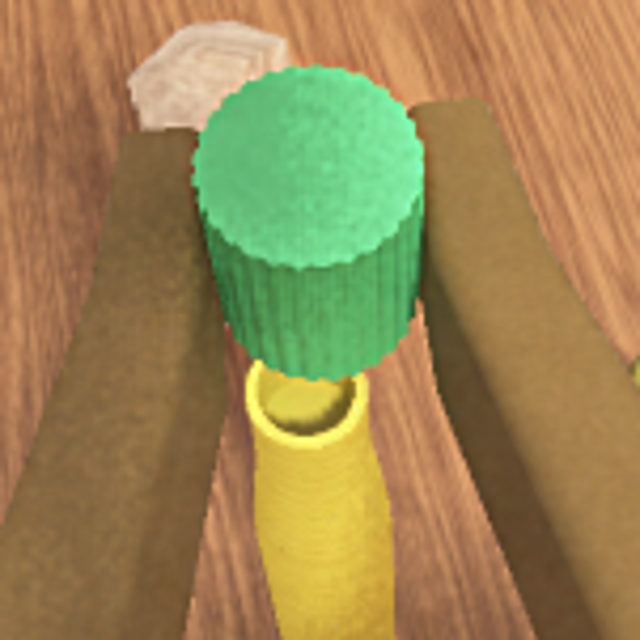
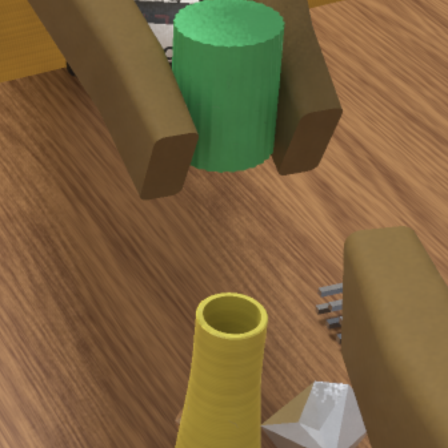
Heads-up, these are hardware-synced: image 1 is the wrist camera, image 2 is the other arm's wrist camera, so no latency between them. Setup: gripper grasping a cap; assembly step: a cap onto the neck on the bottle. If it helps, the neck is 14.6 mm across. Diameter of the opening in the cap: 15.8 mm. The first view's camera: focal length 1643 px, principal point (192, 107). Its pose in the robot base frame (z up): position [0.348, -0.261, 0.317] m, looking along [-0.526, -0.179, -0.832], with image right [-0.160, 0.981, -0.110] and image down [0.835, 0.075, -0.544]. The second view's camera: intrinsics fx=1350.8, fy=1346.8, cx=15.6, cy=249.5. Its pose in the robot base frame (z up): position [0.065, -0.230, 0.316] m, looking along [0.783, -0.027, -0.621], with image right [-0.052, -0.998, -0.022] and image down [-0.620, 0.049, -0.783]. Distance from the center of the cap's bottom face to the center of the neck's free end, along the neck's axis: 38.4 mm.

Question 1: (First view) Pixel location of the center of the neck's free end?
(305, 389)

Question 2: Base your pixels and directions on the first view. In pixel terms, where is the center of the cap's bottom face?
(319, 287)

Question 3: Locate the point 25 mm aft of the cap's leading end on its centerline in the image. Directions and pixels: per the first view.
(307, 167)

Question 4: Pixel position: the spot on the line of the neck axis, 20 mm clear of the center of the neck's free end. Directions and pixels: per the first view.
(296, 316)

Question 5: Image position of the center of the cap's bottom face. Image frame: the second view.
(221, 144)

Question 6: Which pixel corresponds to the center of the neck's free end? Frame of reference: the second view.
(232, 314)

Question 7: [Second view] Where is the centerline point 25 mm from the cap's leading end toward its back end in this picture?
(228, 25)

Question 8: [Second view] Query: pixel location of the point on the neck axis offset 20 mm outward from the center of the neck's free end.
(239, 237)

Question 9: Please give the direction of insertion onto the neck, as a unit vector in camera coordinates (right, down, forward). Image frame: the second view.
[0.02, 0.78, 0.62]

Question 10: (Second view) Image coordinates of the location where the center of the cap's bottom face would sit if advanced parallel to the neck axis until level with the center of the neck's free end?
(207, 298)

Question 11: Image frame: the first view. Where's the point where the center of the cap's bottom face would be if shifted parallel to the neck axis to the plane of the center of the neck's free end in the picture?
(334, 435)

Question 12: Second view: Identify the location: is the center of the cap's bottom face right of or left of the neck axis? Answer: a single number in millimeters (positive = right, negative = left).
-5

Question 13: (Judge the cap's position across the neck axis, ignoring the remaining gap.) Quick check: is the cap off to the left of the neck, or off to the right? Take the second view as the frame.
It's off to the left.

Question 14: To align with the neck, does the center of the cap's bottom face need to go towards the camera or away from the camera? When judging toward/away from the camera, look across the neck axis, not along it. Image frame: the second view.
towards

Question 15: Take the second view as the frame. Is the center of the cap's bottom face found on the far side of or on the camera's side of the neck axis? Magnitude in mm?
far side, 4 mm

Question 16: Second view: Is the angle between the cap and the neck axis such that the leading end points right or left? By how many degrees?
right, 1.3°

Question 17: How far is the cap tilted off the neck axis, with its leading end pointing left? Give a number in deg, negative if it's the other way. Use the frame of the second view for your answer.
-1.3

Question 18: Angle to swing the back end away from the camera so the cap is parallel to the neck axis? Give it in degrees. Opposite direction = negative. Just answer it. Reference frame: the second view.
-2.5
